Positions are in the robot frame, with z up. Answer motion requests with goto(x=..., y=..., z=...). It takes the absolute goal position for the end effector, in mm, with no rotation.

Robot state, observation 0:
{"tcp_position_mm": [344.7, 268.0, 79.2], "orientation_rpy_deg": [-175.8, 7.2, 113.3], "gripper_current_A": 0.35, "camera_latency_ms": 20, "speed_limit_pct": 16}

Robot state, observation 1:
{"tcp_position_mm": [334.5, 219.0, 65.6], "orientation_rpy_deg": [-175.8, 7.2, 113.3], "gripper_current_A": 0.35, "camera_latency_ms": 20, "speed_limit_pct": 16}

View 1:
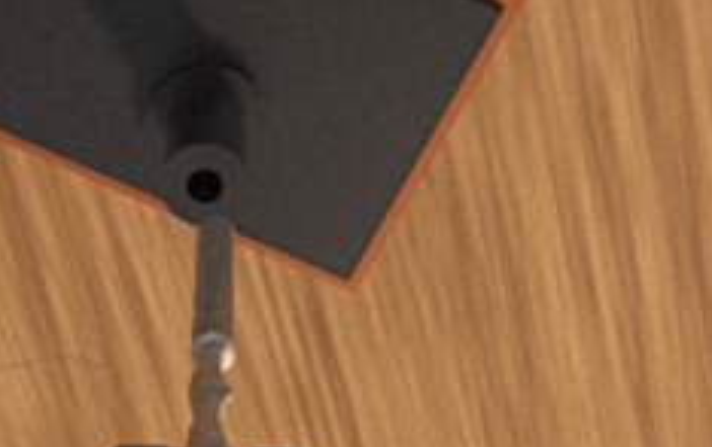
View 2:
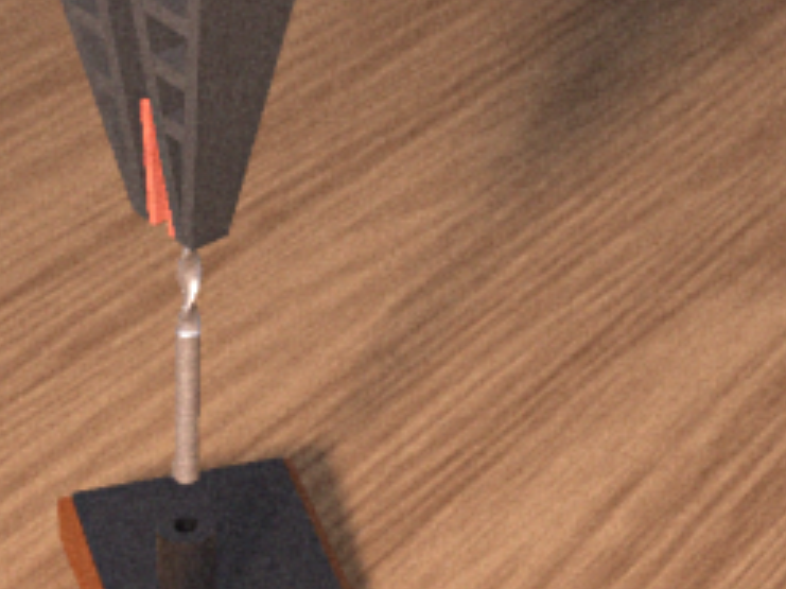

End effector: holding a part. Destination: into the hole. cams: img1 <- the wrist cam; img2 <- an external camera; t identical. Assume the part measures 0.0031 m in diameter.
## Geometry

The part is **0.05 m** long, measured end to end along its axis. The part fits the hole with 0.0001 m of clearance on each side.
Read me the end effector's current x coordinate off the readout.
334.5
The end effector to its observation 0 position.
goto(x=344.7, y=268.0, z=79.2)
